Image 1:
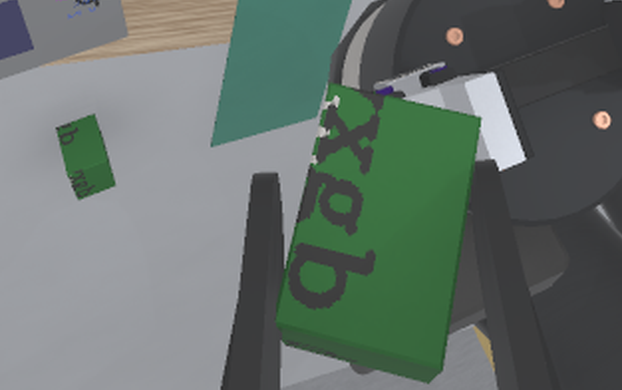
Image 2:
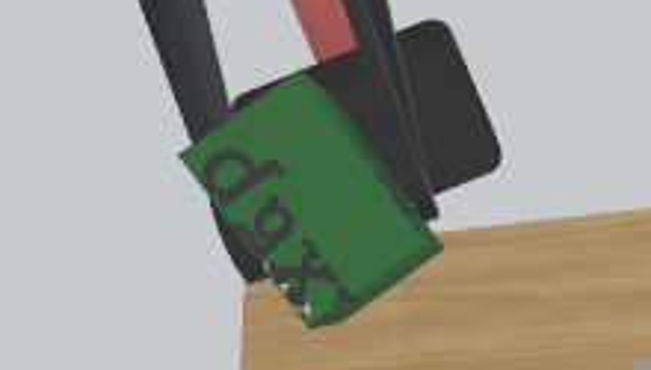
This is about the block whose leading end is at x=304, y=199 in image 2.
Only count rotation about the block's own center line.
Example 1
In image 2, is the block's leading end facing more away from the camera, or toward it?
toward
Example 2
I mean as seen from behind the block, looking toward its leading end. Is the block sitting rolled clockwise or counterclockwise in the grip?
clockwise
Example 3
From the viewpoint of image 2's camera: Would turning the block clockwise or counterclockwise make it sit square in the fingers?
clockwise
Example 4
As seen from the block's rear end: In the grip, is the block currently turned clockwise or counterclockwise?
clockwise
